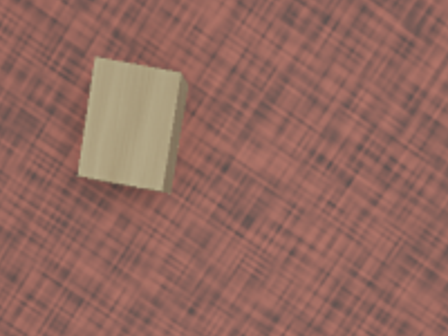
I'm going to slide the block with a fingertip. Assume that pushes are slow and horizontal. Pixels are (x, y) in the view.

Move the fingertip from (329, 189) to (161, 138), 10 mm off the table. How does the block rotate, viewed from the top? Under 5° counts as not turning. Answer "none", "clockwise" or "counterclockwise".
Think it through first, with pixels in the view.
In the view, it goes mostly left.
The center of mass is at (135, 129).
The push's line passes through the center of mass.
Pushing left, through the center of mass, slides it with almost no turn.
Answer: none
